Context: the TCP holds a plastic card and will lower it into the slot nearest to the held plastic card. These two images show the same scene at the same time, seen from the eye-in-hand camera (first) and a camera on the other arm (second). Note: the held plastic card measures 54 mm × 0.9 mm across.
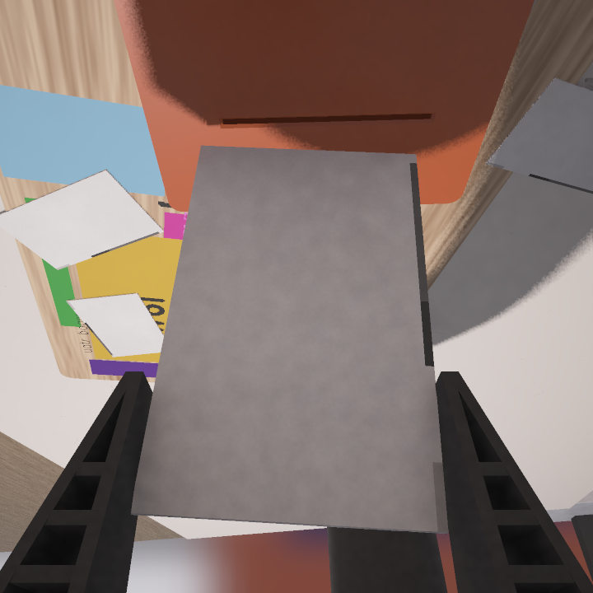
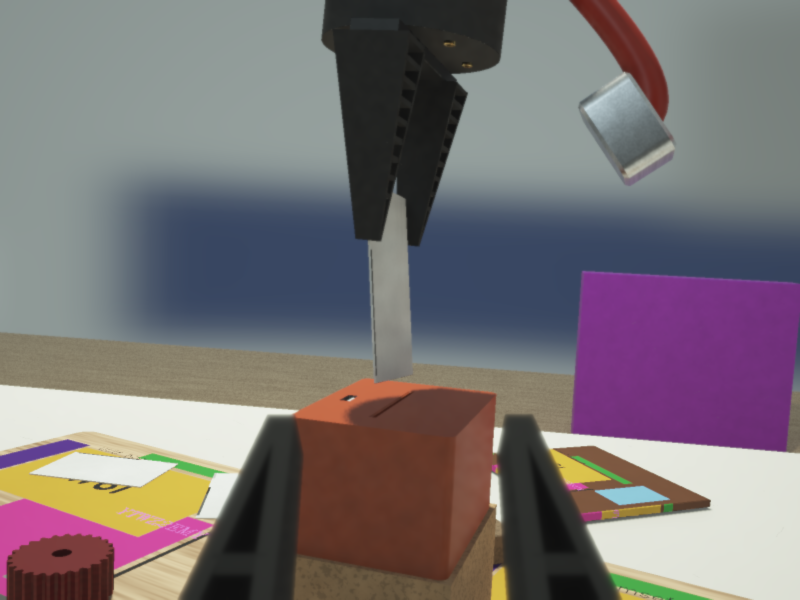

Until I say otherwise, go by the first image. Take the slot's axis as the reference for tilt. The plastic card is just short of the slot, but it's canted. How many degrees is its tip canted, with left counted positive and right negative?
-6.7°
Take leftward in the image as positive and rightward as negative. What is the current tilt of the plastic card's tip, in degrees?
-6.7°
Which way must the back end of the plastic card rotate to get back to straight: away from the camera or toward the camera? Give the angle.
Toward the camera, 6.4°
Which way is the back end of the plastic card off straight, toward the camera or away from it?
Away from the camera, by 6.4°.
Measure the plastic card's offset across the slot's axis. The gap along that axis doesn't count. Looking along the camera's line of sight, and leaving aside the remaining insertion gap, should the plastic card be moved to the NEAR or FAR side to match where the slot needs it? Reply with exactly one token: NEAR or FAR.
NEAR
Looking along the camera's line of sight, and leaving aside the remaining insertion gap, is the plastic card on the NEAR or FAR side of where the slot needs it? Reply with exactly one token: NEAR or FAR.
FAR
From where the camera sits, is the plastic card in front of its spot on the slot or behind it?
behind
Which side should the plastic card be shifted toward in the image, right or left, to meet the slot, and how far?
Right, 6.0 mm
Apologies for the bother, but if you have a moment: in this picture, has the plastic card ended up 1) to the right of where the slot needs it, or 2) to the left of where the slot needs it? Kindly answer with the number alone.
2
